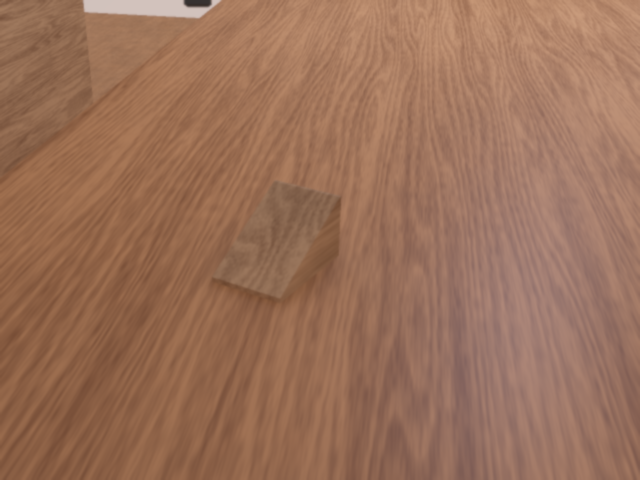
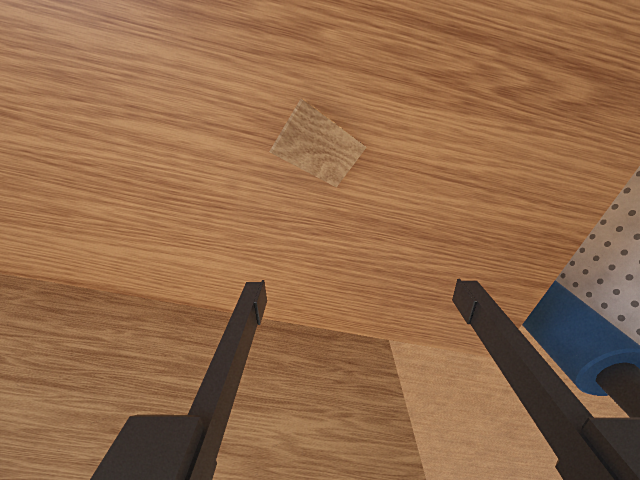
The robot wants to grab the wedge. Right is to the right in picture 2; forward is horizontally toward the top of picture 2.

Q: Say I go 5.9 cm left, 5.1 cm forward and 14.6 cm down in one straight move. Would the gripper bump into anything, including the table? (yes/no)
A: yes
